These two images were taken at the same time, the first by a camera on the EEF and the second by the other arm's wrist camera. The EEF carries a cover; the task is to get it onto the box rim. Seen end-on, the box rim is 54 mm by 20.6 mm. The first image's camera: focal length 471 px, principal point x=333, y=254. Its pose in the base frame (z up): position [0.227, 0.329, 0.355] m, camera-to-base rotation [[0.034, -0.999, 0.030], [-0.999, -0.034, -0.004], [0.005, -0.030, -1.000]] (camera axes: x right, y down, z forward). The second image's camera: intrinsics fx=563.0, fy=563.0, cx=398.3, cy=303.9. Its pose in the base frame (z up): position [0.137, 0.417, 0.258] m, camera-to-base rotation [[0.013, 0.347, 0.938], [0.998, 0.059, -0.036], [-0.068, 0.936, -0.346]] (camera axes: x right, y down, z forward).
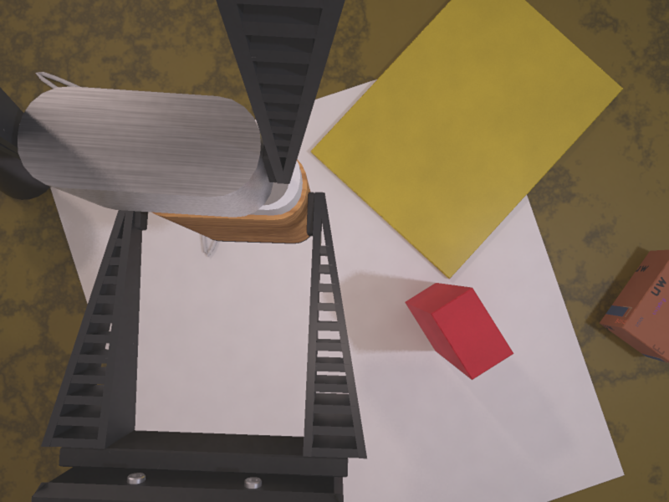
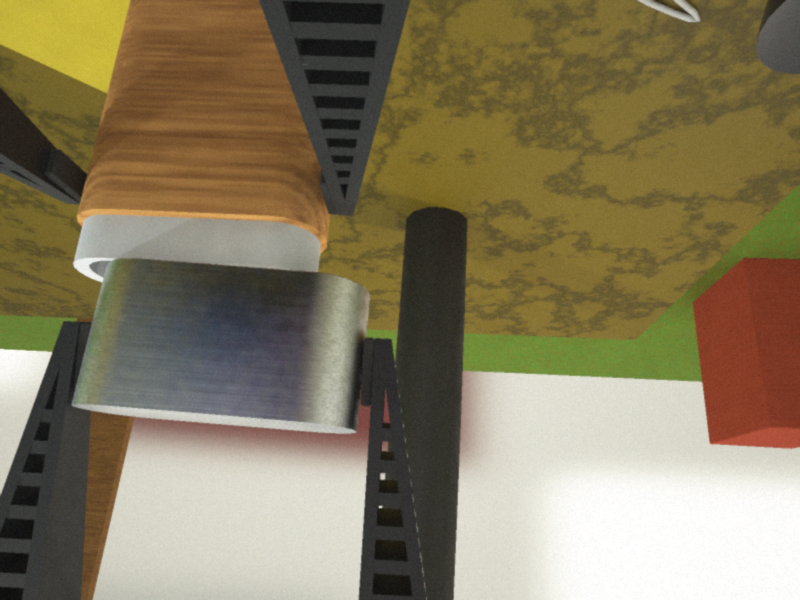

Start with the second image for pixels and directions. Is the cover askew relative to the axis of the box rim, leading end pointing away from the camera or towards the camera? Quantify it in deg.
Towards, 1°
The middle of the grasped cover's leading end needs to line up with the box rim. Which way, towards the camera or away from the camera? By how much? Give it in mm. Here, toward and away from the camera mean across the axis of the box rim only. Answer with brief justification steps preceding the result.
The second image: leading end at x=241, y=284, box rim at x=198, y=278
The first image: leading end at x=178, y=173, box rim at x=212, y=174
Let g be the gap along the axis, d the offset away from the second image's camera, and s the offset to the right in the second image
s ≈ 9.6 mm
In the second image it looks -0.3 mm out along the axis: 0.95 g + 0.3 d - 0.01 s = -0.3
In the first image it looks 6.9 mm across the axis (down is positive): -0.93 d + 0.36 s = 6.9
Solving: g = 1.0 mm, d = -3.7 mm
So: Away, 3.7 mm
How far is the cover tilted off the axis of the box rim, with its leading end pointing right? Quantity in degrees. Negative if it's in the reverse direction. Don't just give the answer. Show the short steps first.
Leading end at x=241, y=284
30 mm back along its center line: x=218, y=417
If it were straight, that would be at x=222, y=418
The difference has a component of 3.7 px left
At about 4.93 px/mm, that's 3.7 / 4.93 = 0.8 mm
Its rear end leans asin(0.8 / 30) = 2° that way, so its leading end points right
So: 2
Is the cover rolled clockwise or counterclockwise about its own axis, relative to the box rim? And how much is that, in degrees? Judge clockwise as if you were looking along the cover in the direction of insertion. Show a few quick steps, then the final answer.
Across its leading end, its midline runs from x=114, y=273 to x=369, y=294
Matched to the box rim, that would run from x=116, y=275 to x=369, y=293
So it's rolled about 1° clockwise
So: Clockwise, 1°
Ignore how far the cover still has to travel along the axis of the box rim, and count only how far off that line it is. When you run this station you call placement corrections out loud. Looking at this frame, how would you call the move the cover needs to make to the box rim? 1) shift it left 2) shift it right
1
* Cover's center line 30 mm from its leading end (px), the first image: x=140, y=141
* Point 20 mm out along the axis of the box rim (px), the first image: x=192, y=156
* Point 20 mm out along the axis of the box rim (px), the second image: x=183, y=364
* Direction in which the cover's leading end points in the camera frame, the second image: [0.08, -0.95, 0.30]
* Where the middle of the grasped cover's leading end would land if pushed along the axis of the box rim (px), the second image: x=242, y=280
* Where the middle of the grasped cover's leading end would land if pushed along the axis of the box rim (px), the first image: x=179, y=174
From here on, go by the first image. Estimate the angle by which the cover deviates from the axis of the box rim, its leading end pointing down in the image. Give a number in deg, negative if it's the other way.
0
